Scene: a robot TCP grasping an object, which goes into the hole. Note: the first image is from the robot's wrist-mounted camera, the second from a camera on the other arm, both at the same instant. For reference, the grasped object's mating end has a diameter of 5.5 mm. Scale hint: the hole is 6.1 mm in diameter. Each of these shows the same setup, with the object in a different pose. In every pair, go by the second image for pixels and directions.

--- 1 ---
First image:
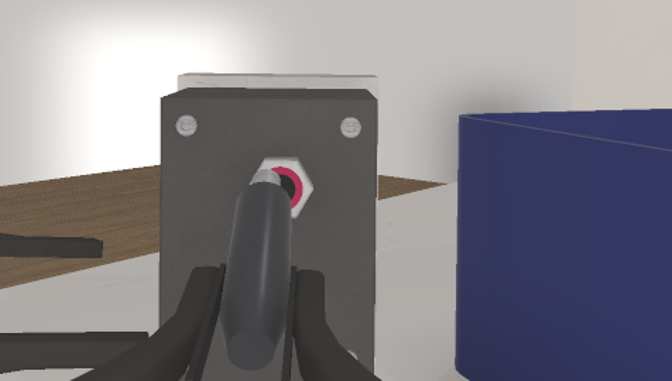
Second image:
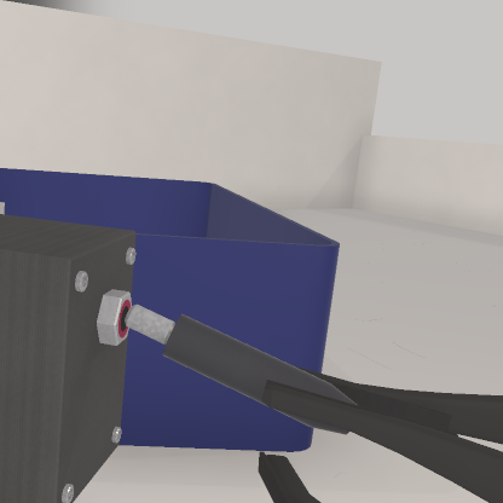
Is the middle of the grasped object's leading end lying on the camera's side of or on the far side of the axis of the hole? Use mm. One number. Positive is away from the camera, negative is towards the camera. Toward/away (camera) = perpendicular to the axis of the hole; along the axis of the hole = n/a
-3.1
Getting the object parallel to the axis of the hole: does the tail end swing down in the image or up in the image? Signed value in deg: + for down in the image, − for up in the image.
-16
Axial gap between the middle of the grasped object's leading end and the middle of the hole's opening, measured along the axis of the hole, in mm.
1.6 mm

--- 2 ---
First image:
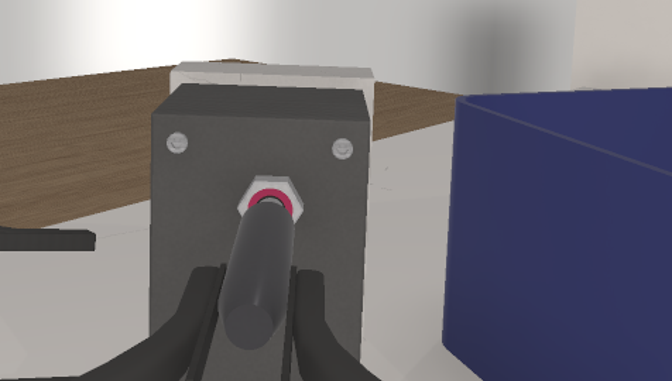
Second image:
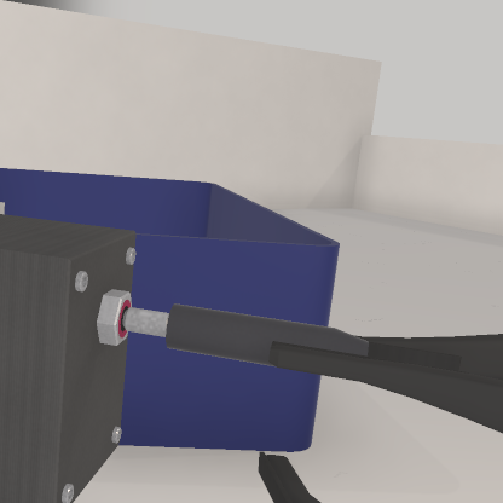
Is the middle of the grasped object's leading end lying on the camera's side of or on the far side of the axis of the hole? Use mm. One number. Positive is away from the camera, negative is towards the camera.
0.0
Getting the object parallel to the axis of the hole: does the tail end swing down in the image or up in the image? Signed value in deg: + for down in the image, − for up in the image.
0
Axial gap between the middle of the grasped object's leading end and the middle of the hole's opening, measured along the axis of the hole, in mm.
0.2 mm

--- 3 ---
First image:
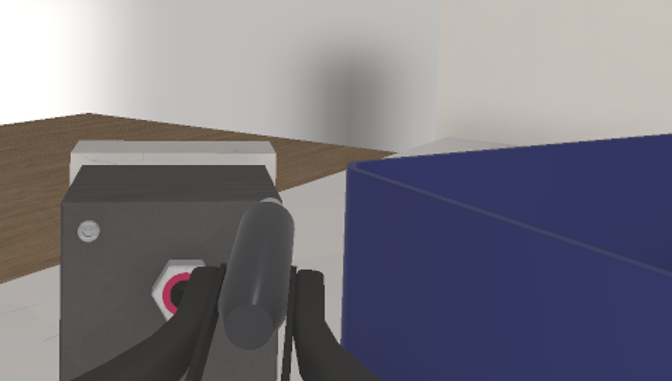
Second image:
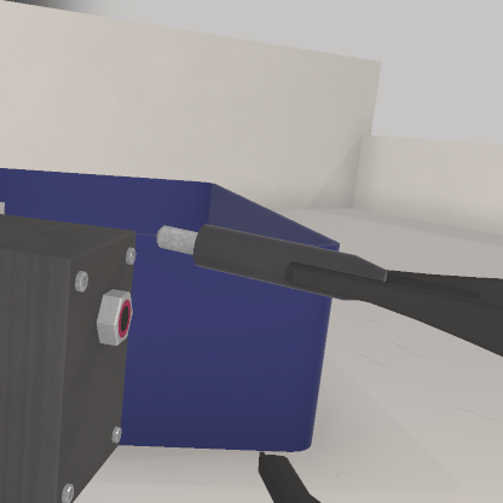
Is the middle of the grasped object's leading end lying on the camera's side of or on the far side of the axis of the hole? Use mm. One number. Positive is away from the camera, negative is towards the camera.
12.0
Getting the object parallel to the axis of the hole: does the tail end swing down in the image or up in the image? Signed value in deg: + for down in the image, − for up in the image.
-5
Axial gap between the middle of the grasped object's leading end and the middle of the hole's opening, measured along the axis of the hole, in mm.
2.4 mm

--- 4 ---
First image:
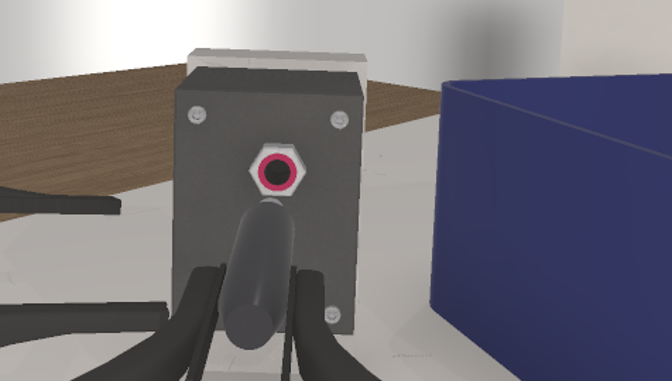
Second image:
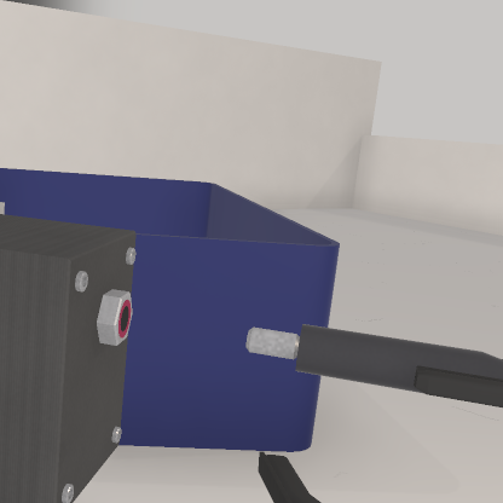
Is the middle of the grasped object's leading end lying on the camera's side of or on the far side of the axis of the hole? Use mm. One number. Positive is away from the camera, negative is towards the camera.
0.0
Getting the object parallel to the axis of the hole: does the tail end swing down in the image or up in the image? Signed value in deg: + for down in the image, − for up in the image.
0
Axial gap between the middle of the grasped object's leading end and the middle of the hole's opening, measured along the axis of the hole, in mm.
28.3 mm

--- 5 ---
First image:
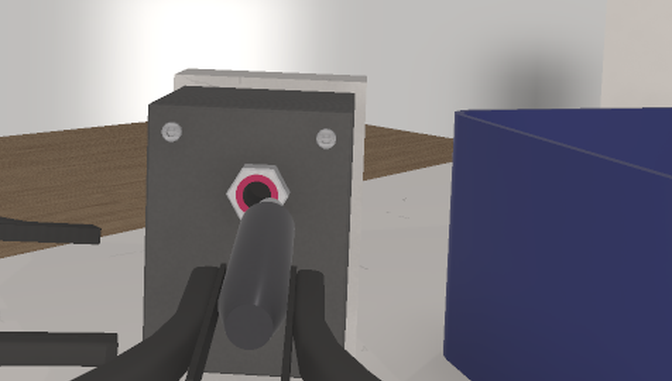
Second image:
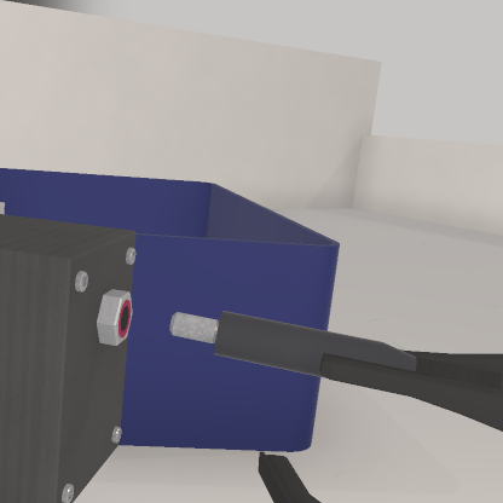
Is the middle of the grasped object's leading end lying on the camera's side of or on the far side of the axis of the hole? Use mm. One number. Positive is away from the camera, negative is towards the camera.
3.9
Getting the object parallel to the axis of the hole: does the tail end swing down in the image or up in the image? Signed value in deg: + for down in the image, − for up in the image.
-2
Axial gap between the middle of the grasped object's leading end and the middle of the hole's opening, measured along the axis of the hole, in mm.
10.2 mm

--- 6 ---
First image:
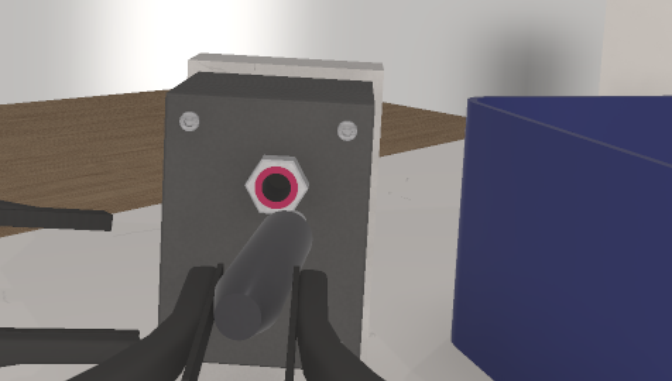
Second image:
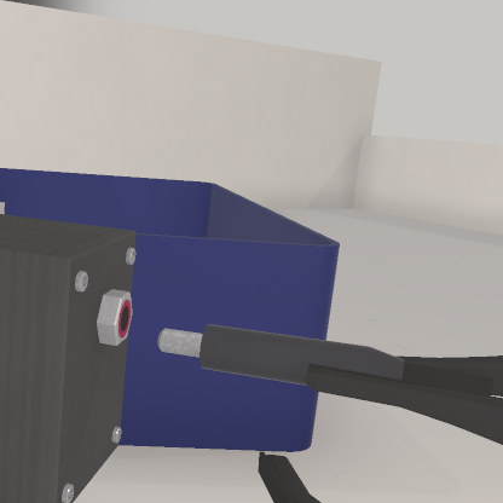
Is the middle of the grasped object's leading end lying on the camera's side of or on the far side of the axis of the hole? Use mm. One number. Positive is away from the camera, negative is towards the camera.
5.7
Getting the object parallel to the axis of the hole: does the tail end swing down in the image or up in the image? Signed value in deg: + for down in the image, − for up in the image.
1
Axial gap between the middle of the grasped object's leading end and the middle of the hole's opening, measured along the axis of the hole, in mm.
7.8 mm
